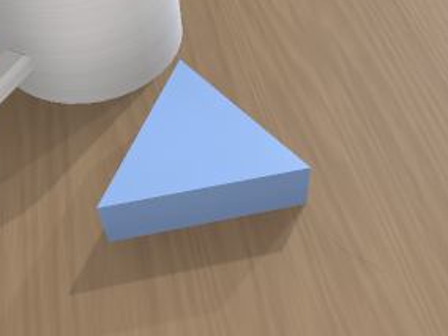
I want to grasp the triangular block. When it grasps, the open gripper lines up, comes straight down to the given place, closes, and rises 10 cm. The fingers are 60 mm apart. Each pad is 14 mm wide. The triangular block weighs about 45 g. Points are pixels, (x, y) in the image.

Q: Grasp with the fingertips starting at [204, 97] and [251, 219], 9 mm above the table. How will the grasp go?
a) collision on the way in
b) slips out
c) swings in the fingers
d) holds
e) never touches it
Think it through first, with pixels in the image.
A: Way in: a finger hits the triangular block at [187, 71].
Answer: a
